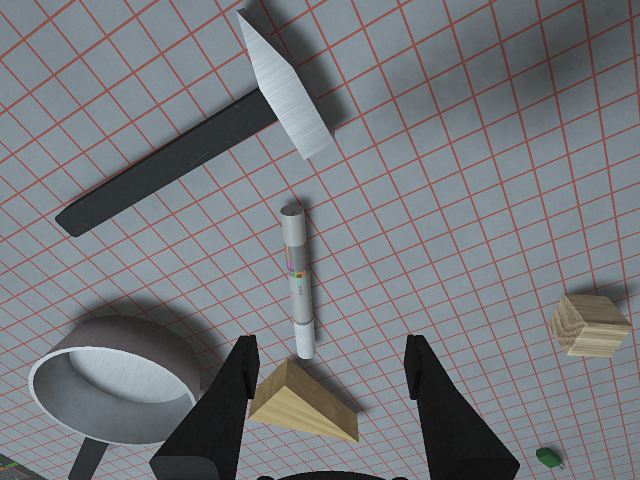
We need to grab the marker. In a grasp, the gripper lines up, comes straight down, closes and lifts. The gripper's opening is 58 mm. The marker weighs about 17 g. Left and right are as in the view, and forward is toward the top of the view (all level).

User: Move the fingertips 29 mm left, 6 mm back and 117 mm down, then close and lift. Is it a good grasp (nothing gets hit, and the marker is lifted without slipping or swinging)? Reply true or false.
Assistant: false
